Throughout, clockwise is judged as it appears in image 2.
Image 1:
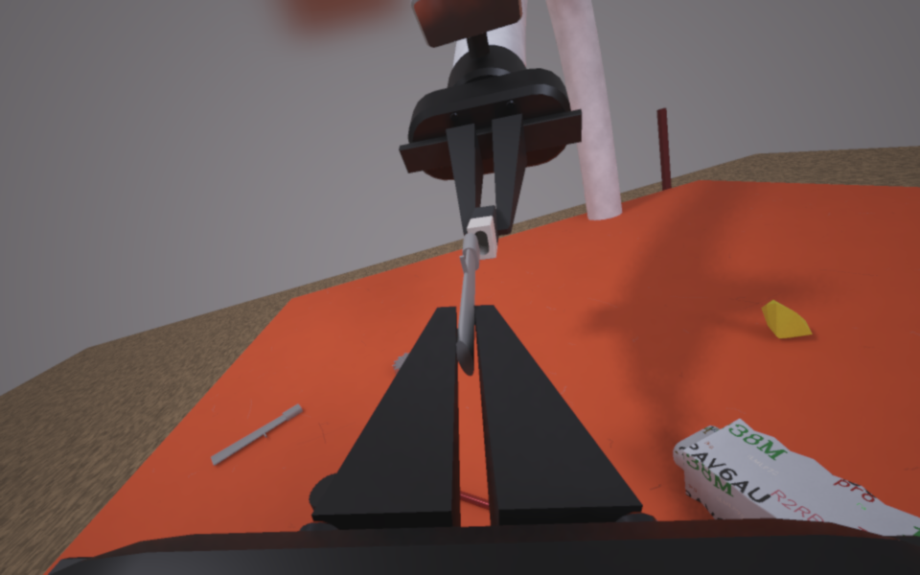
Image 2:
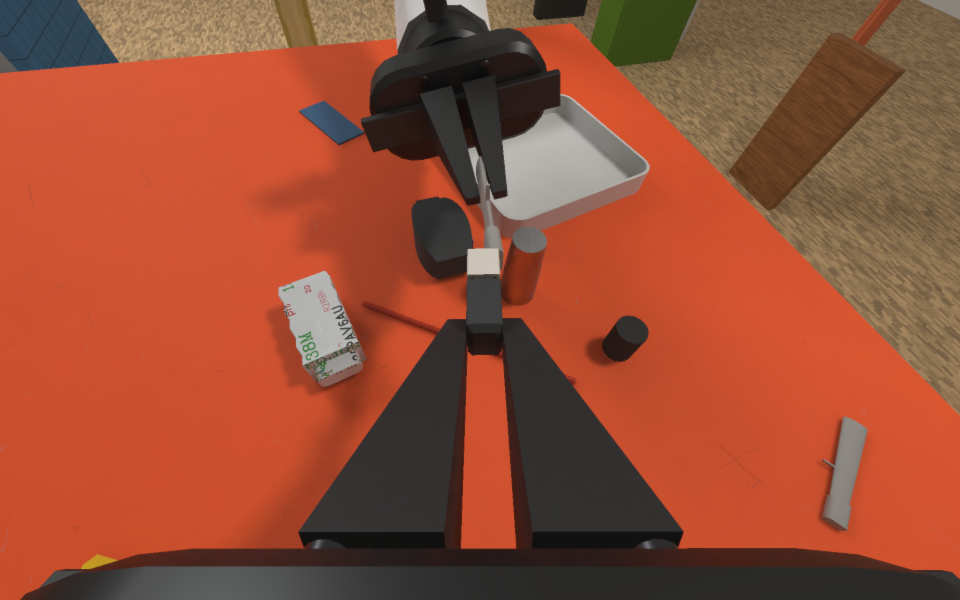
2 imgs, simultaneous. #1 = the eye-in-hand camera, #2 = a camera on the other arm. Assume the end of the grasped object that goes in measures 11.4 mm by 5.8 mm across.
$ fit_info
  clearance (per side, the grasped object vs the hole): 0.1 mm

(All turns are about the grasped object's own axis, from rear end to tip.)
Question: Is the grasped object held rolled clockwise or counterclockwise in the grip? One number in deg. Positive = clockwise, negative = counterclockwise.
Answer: +11

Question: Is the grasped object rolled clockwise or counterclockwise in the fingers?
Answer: Clockwise
